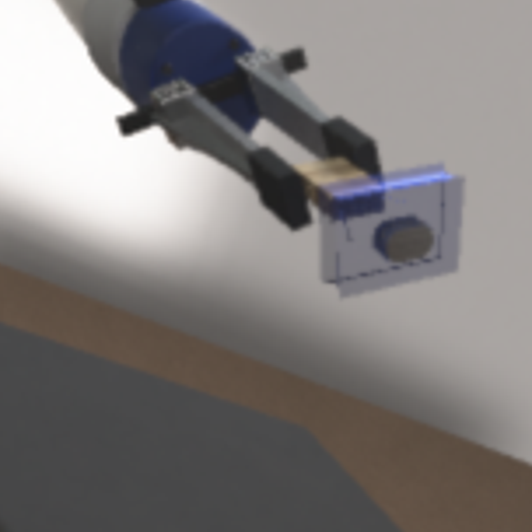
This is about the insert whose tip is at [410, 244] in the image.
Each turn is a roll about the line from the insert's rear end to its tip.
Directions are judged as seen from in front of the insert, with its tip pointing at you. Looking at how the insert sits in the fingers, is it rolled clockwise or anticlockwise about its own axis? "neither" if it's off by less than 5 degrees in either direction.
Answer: Clockwise
